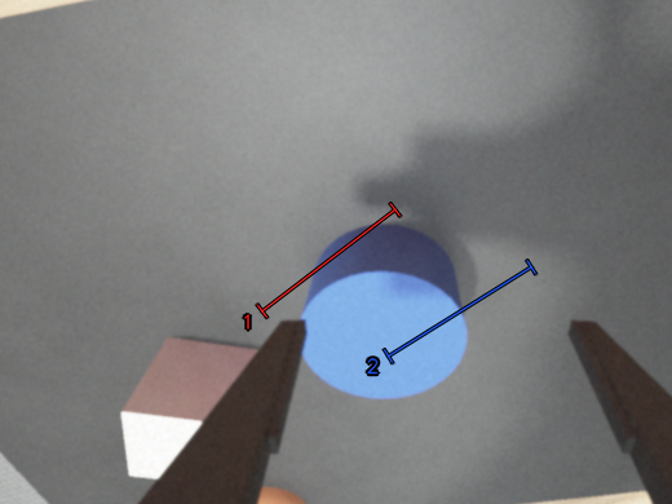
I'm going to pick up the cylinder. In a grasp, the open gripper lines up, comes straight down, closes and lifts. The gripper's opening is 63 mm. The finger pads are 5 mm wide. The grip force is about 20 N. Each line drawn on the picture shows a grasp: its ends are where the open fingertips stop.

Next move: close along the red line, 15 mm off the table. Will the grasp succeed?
No.
